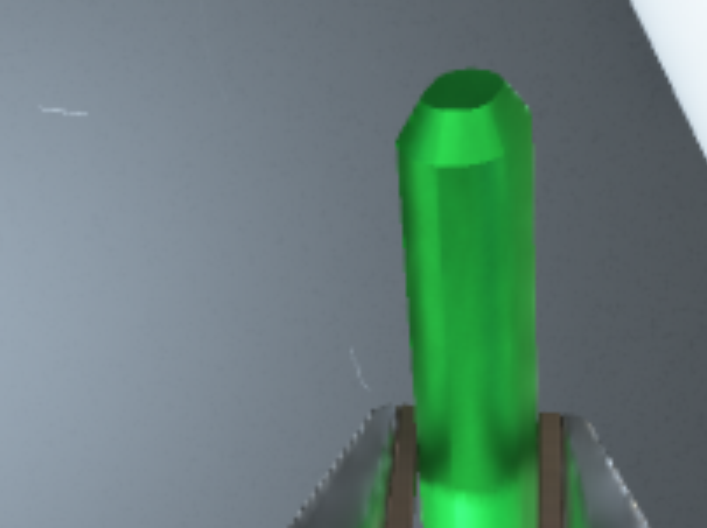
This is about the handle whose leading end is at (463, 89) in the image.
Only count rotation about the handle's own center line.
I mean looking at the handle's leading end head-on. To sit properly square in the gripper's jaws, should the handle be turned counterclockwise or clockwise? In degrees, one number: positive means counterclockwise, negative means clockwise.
17
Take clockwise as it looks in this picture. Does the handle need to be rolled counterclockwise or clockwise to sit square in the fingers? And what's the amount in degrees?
17° counterclockwise
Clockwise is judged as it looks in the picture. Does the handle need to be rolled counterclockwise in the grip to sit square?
Yes
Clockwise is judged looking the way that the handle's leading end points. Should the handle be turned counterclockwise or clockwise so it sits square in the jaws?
Clockwise
